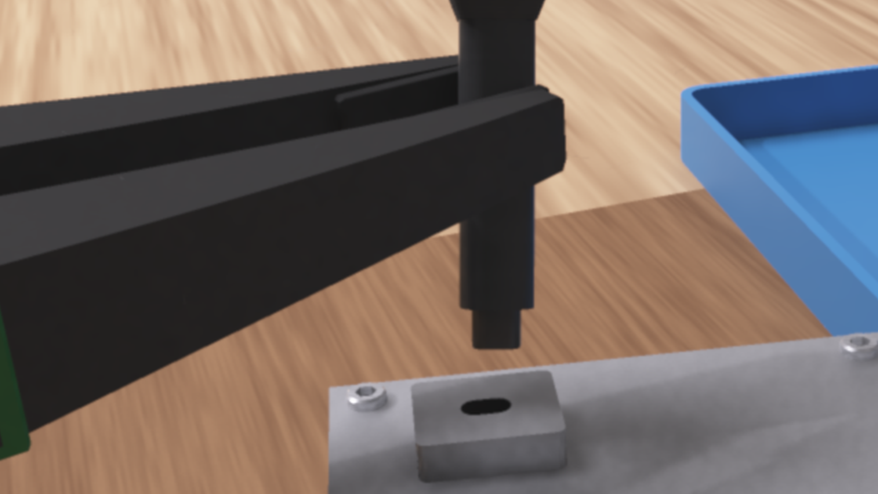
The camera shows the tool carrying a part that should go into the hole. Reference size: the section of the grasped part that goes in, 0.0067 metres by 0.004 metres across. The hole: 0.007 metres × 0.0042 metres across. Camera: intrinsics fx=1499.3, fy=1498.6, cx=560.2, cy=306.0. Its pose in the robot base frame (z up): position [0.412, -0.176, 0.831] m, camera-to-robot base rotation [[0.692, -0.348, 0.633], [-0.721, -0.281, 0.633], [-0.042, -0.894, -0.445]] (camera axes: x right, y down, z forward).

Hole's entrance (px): [486, 406]
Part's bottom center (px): [496, 347]
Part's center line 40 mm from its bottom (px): [496, 50]
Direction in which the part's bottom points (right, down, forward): [-0.01, 0.99, 0.14]
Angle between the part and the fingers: 103 deg
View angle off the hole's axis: 60 deg
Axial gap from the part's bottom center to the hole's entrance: 7.6 mm
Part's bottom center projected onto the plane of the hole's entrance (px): [499, 396]
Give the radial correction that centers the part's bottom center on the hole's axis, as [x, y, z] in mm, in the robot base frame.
[-3.2, -0.6, 0.0]
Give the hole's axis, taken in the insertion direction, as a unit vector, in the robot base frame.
[0.00, 0.00, -1.00]
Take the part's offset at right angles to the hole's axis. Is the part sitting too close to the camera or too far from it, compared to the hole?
Too far
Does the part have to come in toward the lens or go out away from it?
in
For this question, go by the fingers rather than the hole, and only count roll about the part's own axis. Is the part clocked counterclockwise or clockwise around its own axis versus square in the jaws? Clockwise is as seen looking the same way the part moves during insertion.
Clockwise
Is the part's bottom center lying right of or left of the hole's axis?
Right
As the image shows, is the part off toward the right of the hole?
Yes
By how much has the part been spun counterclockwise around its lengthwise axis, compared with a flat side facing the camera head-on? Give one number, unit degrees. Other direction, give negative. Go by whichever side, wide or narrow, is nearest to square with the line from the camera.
+4
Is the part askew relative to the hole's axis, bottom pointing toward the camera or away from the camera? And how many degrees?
Toward, 18 deg
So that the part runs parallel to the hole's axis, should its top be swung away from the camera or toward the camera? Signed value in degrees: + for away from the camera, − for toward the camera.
-18
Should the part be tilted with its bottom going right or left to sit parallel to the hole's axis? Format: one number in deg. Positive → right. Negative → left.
+4
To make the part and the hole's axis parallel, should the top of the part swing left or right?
Left
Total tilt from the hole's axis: 19 deg
